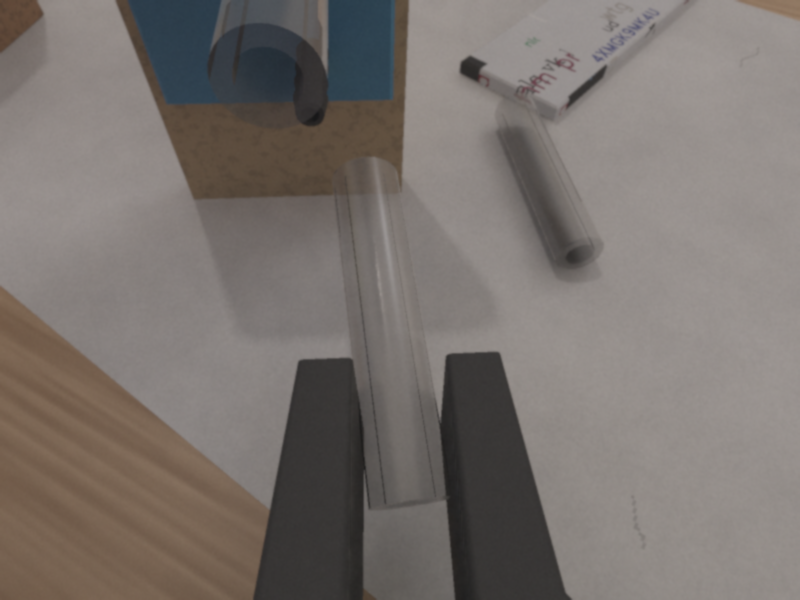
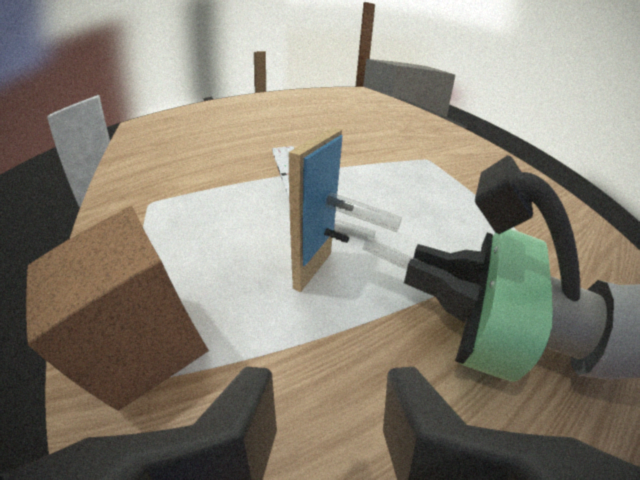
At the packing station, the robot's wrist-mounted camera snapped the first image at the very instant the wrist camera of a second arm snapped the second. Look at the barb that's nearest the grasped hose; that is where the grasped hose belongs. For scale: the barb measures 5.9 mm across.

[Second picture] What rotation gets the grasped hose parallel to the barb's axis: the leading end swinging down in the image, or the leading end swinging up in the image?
Down
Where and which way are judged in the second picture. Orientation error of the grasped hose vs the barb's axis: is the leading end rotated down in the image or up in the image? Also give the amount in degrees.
4° up
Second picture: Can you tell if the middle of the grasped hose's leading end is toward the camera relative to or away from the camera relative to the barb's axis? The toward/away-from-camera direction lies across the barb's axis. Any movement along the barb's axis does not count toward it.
Away
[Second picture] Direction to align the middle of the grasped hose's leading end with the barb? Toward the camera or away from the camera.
Toward
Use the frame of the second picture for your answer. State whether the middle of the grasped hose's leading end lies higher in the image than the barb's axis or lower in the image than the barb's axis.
Higher
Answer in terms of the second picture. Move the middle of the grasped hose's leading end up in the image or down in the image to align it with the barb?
Down
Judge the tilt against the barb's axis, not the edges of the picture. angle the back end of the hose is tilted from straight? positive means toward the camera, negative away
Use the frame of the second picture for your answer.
-10°
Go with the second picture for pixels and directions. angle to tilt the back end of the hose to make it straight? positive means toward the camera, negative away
+10°
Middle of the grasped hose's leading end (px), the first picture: [364, 177]
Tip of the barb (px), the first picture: [310, 114]
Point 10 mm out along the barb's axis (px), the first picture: [308, 156]
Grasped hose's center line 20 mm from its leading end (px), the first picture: [380, 289]
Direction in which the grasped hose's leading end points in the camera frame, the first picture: [-0.14, -0.90, 0.42]
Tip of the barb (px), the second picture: [348, 240]
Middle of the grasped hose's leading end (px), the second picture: [365, 242]
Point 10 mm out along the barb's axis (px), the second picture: [361, 245]
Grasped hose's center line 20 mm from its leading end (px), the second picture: [390, 254]
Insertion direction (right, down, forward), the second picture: [-0.88, -0.35, 0.31]
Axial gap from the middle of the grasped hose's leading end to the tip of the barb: 1.02 cm
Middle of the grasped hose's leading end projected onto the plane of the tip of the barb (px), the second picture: [352, 237]
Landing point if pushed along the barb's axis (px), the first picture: [362, 135]
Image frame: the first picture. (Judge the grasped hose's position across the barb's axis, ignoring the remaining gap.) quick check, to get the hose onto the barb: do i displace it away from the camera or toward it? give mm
toward the camera, 3.7 mm
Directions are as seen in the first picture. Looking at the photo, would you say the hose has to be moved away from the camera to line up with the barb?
No
